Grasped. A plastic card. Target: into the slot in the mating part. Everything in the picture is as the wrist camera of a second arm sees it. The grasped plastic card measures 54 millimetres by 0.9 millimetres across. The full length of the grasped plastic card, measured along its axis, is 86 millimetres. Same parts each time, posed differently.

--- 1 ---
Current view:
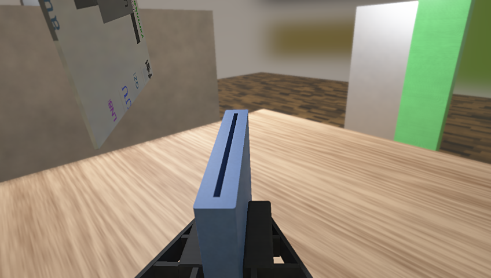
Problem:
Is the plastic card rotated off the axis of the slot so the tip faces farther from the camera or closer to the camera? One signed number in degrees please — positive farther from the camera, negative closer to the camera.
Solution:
4
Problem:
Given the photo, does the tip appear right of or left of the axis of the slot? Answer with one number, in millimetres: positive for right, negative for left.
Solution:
-27.0
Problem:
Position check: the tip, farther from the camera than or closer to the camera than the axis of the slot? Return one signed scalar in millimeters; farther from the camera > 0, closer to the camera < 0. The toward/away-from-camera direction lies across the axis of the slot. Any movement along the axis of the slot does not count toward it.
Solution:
7.7
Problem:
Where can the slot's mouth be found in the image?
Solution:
(229, 143)
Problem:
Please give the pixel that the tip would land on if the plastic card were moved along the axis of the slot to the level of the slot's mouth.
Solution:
(142, 146)
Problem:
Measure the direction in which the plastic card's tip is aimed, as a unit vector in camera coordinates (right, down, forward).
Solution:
[0.05, 0.86, 0.50]
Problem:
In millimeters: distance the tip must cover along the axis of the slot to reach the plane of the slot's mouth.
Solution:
15.0 mm

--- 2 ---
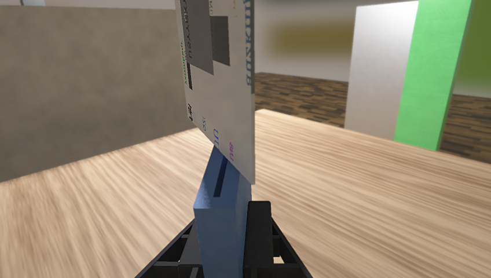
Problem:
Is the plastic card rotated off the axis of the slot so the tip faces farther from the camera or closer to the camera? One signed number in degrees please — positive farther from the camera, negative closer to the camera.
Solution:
-1
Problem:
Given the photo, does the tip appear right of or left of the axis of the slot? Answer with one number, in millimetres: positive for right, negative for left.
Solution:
-5.0
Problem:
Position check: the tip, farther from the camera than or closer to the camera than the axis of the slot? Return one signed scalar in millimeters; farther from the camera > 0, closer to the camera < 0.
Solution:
0.8
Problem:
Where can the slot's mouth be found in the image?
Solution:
(229, 143)
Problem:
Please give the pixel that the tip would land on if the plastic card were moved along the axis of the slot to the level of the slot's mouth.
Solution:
(213, 143)
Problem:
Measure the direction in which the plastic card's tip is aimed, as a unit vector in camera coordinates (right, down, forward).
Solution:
[0.02, 0.91, 0.42]
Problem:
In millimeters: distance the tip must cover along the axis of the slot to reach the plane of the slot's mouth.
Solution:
0.3 mm

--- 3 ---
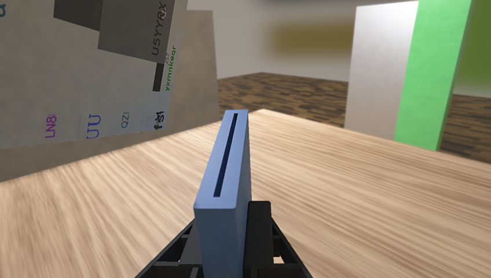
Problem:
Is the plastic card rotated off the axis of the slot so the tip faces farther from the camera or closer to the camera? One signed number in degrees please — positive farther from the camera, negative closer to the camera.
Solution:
-9
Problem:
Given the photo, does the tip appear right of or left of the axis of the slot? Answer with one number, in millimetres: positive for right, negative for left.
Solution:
-34.9
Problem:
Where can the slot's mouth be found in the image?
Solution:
(229, 143)
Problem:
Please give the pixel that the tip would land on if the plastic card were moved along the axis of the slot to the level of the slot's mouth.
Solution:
(112, 163)
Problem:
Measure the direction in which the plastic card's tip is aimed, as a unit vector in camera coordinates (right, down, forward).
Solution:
[-0.23, 0.95, 0.20]
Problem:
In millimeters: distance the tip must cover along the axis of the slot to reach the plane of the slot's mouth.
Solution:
8.9 mm

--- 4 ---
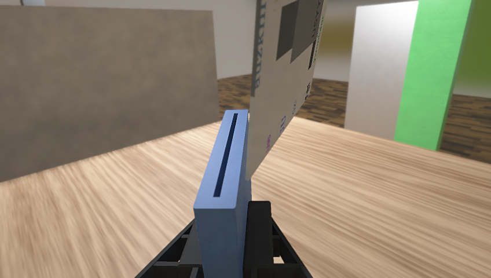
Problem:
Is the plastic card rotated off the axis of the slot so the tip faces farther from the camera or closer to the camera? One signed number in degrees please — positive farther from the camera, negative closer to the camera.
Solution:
10
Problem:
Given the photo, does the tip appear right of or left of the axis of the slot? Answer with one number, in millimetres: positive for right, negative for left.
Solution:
17.8
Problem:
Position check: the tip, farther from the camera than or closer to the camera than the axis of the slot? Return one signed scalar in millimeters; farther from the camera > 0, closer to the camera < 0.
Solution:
1.0
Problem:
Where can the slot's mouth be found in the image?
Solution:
(229, 143)
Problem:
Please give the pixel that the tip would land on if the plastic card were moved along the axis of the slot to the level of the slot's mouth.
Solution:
(284, 140)
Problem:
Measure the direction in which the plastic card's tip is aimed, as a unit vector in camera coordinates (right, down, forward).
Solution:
[-0.05, 0.81, 0.58]
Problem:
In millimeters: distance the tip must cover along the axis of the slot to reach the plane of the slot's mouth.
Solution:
4.4 mm

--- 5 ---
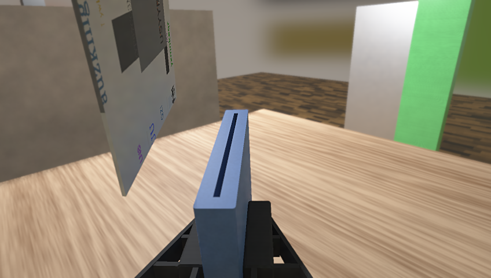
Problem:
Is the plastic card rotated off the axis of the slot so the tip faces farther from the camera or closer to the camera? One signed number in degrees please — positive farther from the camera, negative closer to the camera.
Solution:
9
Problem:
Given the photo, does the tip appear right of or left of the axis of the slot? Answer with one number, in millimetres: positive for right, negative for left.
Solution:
-22.2
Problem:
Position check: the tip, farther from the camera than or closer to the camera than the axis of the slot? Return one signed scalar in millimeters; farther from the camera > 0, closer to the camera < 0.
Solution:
5.7
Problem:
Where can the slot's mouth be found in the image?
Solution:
(229, 143)
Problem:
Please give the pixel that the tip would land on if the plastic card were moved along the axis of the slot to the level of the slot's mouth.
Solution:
(158, 145)
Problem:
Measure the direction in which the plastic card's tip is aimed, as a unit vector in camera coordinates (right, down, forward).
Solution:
[-0.06, 0.83, 0.56]
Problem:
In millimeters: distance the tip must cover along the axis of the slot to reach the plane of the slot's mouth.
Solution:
3.9 mm

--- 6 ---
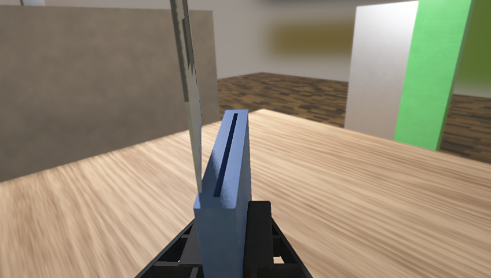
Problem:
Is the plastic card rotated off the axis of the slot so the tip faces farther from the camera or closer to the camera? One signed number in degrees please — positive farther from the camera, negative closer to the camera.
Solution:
0
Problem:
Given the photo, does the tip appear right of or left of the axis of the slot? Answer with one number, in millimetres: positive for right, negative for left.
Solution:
-9.1
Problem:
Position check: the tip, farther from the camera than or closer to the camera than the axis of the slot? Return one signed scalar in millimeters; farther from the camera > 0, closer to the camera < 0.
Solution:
2.2
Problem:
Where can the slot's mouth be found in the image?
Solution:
(229, 143)
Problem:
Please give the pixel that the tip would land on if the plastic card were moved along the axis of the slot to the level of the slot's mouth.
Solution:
(200, 143)
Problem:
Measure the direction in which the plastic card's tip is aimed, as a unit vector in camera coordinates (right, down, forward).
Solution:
[0.04, 0.90, 0.44]
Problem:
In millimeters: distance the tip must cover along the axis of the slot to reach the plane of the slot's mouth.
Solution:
0.2 mm

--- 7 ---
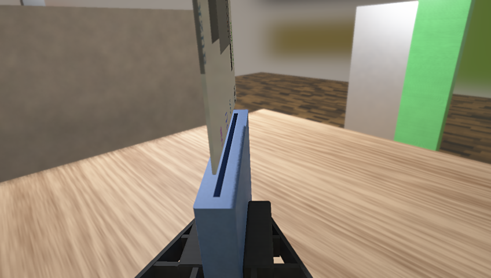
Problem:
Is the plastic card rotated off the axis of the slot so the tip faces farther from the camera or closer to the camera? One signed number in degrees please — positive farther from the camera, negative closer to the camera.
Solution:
0
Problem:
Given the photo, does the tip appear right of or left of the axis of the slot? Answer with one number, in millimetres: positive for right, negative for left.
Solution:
0.0
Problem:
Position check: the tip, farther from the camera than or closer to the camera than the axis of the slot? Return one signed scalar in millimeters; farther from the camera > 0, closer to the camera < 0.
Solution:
0.0
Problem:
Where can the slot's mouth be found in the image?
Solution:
(229, 143)
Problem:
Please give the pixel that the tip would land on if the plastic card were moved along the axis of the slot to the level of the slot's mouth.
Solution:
(229, 143)
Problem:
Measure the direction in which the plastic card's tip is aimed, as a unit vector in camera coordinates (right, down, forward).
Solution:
[0.04, 0.90, 0.44]
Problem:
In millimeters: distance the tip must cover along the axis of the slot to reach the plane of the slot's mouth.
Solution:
5.8 mm

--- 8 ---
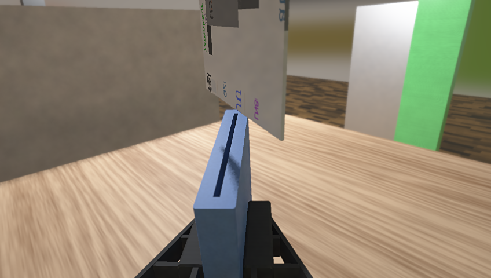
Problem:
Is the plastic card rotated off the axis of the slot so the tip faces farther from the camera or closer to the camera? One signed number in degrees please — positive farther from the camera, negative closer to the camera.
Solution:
-2
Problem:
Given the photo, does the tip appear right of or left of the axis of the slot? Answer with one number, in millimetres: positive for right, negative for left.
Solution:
2.6
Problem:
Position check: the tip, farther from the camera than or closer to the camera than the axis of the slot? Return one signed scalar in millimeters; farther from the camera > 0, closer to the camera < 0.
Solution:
-0.4
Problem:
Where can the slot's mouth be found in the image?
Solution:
(229, 143)
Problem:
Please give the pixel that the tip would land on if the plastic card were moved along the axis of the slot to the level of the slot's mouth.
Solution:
(237, 143)
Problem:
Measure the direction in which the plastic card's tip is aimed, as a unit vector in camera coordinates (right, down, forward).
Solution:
[0.02, 0.91, 0.41]
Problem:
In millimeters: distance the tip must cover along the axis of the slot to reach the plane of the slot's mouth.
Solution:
12.0 mm
